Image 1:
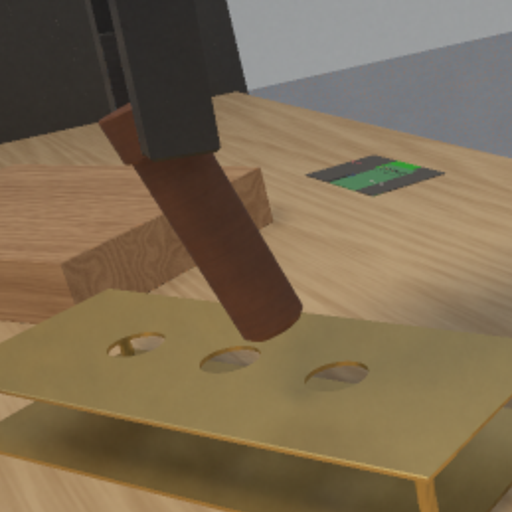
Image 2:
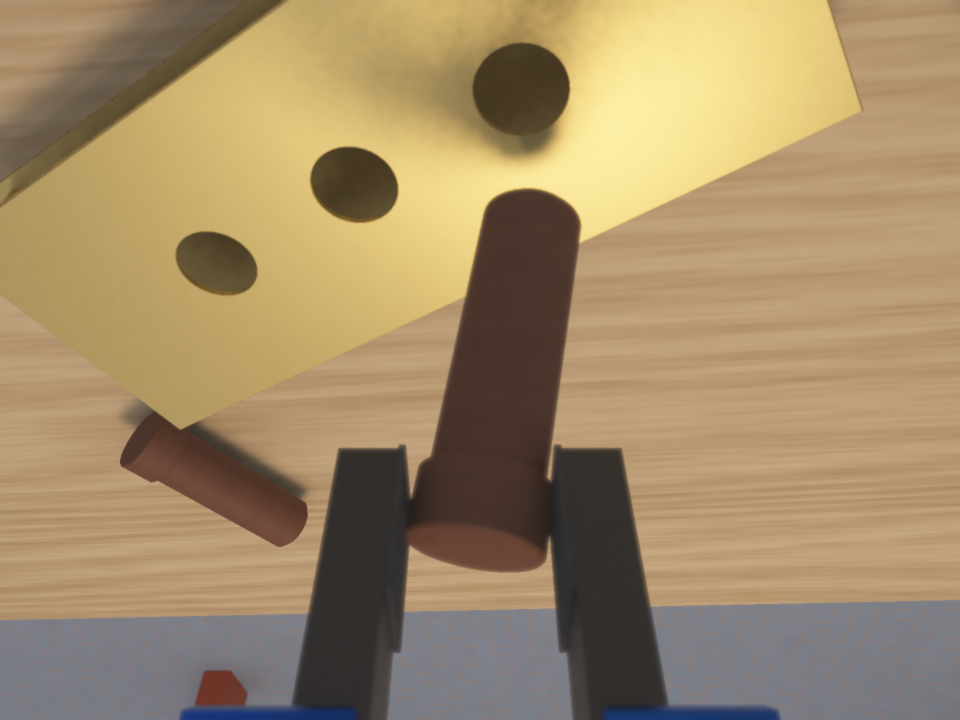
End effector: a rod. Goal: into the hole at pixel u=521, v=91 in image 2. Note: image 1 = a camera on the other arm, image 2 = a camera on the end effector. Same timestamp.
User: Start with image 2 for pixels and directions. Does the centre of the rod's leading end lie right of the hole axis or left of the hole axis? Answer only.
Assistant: right

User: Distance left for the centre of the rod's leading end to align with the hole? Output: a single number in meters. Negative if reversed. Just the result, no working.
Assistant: 0.002

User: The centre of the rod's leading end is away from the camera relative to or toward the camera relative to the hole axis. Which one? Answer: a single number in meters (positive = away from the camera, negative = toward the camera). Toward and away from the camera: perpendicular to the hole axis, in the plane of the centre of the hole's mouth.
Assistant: 0.015

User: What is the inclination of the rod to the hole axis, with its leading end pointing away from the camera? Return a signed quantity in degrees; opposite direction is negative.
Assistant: -15

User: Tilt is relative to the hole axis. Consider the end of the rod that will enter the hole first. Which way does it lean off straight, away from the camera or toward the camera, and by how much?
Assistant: Toward the camera, 15°

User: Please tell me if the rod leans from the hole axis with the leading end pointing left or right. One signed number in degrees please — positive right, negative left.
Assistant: 9

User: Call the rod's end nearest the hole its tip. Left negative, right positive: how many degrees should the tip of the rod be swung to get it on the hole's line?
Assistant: -9°
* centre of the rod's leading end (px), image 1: (276, 327)
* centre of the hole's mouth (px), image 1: (336, 375)
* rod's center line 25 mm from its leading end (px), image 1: (230, 251)
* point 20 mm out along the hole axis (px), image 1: (323, 316)
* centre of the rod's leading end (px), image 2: (533, 215)
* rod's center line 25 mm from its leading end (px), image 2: (514, 318)
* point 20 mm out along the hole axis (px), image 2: (521, 139)
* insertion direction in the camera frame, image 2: [0.03, -0.70, 0.71]
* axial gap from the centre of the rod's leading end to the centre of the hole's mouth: 0.022 m
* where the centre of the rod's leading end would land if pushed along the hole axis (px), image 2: (531, 156)
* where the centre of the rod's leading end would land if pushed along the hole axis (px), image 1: (293, 394)

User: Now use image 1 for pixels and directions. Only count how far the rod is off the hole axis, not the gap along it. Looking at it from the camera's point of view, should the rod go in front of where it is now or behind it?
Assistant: behind

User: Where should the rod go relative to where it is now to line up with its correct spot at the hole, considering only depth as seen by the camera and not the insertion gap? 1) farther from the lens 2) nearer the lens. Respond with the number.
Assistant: 1
